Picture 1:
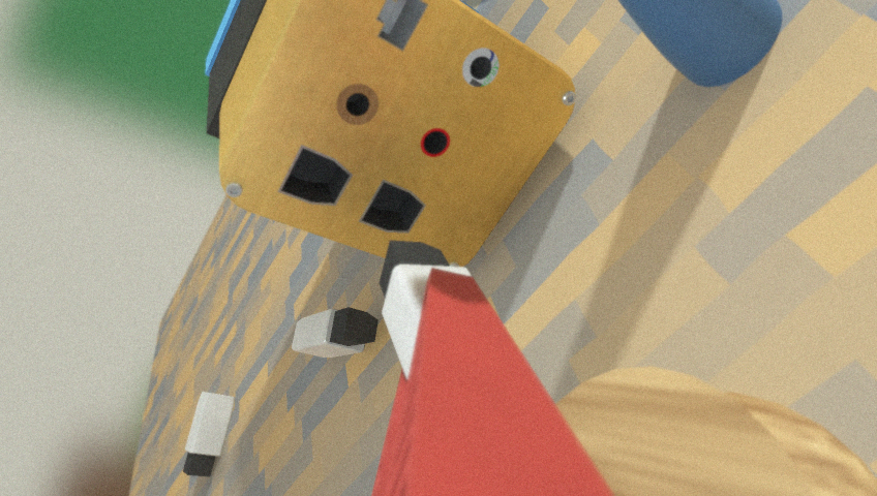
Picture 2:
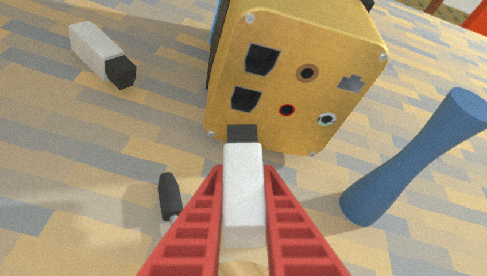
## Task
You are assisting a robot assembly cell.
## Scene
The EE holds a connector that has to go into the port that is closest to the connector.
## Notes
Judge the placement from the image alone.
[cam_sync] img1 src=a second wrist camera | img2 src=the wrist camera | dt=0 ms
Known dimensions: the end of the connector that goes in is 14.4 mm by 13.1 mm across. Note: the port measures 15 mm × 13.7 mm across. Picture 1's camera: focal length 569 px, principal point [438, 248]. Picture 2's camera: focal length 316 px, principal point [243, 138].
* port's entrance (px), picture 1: [394, 210]
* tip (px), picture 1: [410, 262]
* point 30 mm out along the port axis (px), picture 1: [422, 268]
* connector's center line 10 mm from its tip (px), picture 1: [421, 285]
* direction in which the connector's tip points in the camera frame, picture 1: [-0.31, -0.53, 0.79]
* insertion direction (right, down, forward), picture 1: [-0.30, -0.54, 0.78]
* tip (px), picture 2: [241, 134]
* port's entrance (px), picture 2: [244, 100]
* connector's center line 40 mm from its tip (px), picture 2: [244, 214]
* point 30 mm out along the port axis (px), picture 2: [244, 144]
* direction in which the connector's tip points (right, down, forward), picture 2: [-0.02, -0.75, 0.66]
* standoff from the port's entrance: 25.8 mm
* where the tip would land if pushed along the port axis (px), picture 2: [242, 97]
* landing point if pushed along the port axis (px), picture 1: [387, 213]

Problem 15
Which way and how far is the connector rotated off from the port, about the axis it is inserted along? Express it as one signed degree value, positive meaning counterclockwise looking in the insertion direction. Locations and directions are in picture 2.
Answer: +16.9°

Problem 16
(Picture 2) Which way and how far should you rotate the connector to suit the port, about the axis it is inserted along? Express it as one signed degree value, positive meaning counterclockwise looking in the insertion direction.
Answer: -16.9°

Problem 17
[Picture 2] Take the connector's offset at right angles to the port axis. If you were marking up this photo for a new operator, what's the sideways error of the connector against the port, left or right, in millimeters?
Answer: Left, 1.3 mm

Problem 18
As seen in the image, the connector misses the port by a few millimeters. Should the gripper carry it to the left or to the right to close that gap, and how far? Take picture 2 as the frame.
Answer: To the right, 1.3 mm

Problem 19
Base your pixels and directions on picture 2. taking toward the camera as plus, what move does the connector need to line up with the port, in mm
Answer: -1.8 mm

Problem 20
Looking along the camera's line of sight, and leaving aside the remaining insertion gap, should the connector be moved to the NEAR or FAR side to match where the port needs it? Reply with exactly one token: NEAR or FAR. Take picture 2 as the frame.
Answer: FAR
